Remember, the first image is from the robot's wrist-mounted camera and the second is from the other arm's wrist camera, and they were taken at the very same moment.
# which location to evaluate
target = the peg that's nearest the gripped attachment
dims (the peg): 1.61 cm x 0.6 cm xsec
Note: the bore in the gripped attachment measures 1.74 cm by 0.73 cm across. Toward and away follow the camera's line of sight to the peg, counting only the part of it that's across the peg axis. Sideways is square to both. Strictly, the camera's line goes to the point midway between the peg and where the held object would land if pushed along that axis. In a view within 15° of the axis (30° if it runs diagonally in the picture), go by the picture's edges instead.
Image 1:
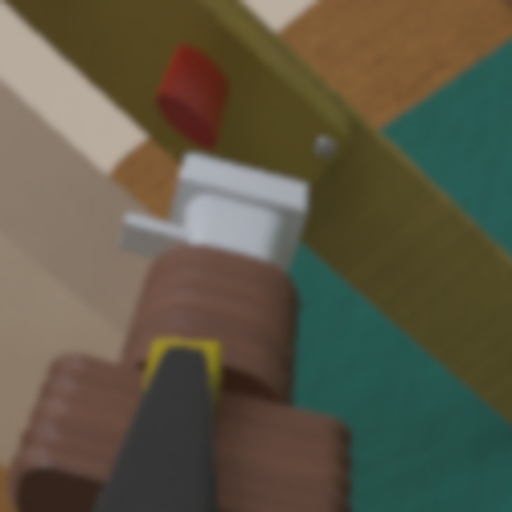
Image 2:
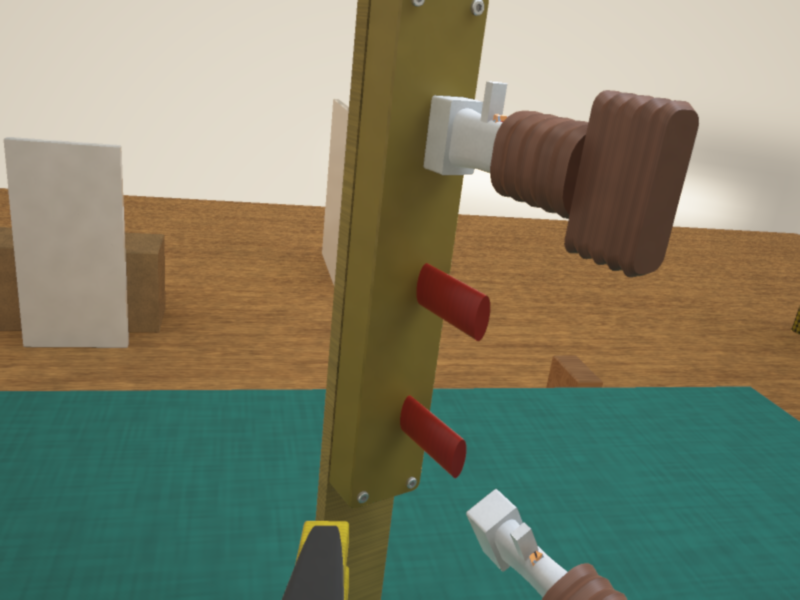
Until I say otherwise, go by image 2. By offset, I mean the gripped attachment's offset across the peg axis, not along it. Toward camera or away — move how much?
11.7 mm toward the camera.

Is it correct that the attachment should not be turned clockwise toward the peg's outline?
No

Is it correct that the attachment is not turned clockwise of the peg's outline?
Yes

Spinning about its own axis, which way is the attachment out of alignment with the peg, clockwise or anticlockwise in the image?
It's out anticlockwise.

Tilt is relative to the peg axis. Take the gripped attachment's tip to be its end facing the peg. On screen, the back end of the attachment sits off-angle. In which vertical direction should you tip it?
Up

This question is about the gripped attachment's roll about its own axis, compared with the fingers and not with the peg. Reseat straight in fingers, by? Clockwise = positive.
-15°

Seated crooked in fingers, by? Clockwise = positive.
+15°

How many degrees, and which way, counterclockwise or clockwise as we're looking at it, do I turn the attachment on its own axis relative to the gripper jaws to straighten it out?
15 degrees counterclockwise

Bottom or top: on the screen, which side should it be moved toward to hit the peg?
top

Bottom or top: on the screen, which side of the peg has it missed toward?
bottom
